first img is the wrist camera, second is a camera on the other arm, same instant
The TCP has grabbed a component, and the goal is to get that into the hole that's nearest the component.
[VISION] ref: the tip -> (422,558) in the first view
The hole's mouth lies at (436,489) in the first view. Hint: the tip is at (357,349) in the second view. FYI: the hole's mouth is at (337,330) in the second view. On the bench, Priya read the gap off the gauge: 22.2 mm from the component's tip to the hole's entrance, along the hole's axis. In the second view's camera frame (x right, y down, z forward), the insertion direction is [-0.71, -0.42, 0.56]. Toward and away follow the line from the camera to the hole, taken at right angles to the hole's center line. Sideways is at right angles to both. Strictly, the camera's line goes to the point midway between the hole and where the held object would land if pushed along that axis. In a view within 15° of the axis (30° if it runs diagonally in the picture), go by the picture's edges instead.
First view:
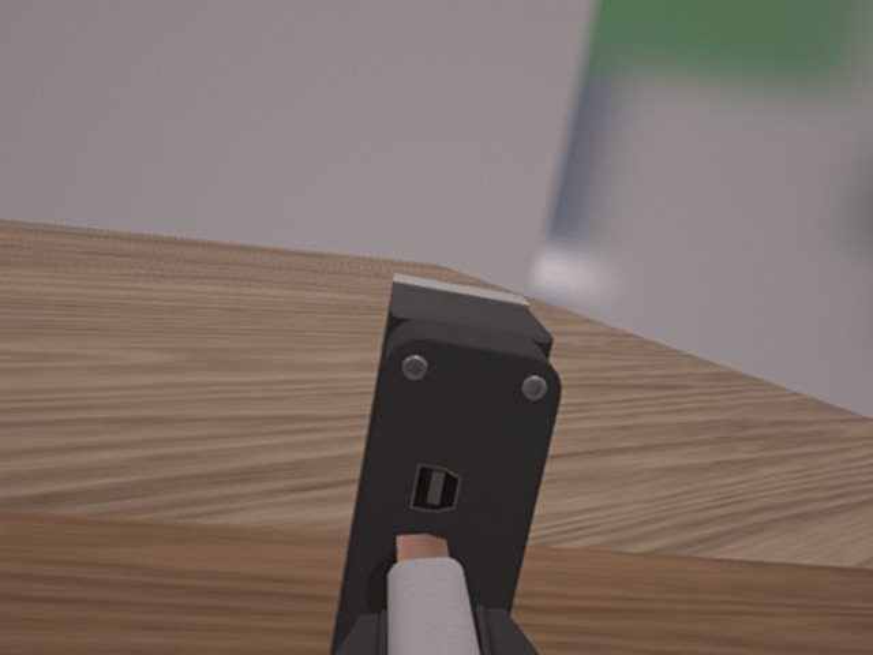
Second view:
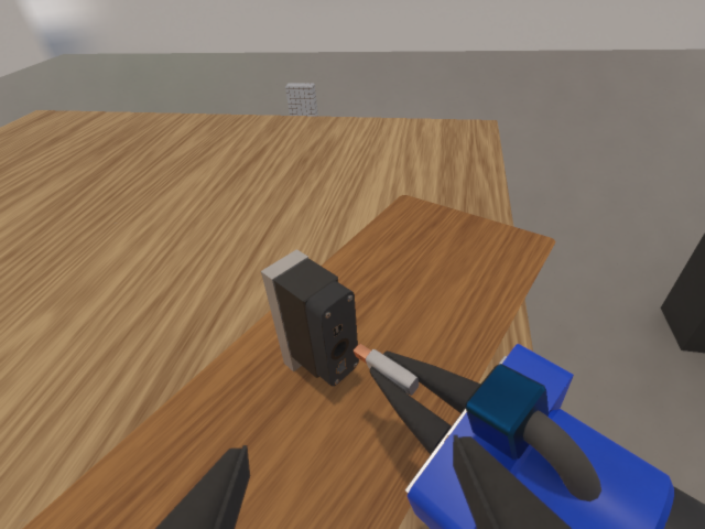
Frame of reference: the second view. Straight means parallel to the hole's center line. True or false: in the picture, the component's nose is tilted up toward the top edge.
False

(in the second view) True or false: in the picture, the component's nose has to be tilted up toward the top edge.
True

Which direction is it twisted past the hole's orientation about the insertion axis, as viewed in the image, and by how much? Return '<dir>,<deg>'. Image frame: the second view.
counterclockwise,12

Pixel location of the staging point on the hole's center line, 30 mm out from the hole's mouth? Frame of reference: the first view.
(442,586)

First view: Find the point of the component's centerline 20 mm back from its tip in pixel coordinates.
(430,643)

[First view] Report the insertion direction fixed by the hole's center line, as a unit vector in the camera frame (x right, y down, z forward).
[-0.03, -0.21, 0.98]

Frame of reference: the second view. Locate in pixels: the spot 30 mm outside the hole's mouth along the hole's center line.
(368,352)

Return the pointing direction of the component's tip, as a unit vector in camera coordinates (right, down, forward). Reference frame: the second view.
[-0.73, -0.37, 0.57]

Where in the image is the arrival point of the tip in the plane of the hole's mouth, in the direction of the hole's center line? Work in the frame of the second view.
(335,333)

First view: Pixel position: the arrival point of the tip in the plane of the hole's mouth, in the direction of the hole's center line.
(421,491)

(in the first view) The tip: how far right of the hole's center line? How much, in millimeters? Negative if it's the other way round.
-2.8

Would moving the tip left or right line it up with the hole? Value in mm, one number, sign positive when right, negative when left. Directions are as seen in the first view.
2.8
